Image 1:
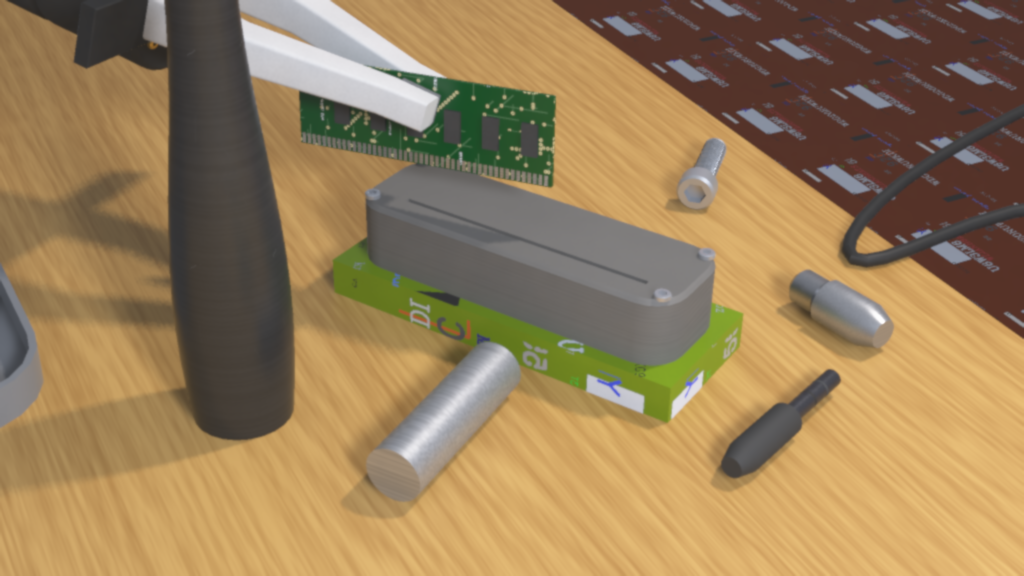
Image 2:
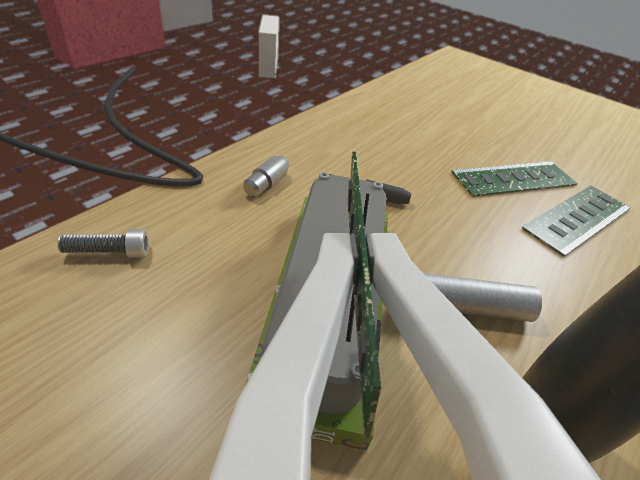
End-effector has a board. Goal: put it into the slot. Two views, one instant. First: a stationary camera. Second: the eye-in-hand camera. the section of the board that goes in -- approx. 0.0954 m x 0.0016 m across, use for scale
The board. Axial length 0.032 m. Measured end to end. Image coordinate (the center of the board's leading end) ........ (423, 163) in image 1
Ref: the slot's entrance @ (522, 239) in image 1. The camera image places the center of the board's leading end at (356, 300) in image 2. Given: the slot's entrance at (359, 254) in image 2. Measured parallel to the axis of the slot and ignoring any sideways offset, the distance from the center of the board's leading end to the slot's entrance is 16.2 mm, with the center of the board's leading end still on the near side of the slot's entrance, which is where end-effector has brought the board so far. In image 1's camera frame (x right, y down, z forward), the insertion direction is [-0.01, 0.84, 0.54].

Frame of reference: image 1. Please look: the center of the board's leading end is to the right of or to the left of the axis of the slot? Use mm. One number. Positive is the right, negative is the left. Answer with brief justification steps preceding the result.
Bottom at (423, 163), slot at (522, 239)
Gap along the axis ≈ 16.2 mm
Pushed straight in, it lands at (424, 205)
Its miss has a component of 97.9 px to the left
Scale that way ≈ 2.94 px/mm
Offset = 97.9 / 2.94 = 33.3 mm
Answer: -33.3
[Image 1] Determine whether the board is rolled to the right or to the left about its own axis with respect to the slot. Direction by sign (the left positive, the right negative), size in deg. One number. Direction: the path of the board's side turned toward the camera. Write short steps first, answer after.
Across its bottom, its midline runs from (308, 142) to (545, 186)
Matched to the slot, that would run from (320, 136) to (535, 193)
So it's rolled about 9° to the right
Answer: -9
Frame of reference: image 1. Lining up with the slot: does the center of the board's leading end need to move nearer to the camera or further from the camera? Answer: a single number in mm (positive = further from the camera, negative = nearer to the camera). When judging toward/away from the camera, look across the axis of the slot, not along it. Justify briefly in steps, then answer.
Image 1: bottom at (423, 163), slot at (522, 239)
Image 2: bottom at (356, 300), slot at (359, 254)
Let g be the gap along the axis, d the offset away from image 1's camera, and s the offset to the right in image 1
s ≈ -33.4 mm
In image 1 it looks 25.1 mm out along the axis: 0.86 g + 0.51 d + 0.02 s = 25.1
In image 2 it looks -16.4 mm out along the axis: 0.72 g - 0.43 d + 0.54 s = -16.4
Solving: g = 16.2 mm, d = 23.3 mm
Answer: -23.3
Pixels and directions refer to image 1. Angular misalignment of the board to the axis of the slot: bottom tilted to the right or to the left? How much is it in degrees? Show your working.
Bottom at (423, 163)
30 mm back along its center line: (422, 79)
If it were straight, that would be at (421, 83)
The difference has a component of 0.5 px to the right
At about 3.02 px/mm, that's 0.5 / 3.02 = 0.2 mm
Its top leans asin(0.2 / 30) = 0° that way
Answer: 0 degrees
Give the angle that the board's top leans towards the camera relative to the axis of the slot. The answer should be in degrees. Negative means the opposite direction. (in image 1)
-6
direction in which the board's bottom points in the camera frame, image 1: [-0.02, 0.90, 0.44]
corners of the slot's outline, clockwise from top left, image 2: (365, 195), (369, 196), (351, 337), (346, 336)
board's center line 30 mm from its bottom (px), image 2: (362, 242)
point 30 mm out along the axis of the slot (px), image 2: (372, 202)
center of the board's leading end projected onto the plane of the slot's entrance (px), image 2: (349, 326)
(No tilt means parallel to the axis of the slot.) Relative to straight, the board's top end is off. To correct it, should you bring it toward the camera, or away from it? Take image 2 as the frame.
away
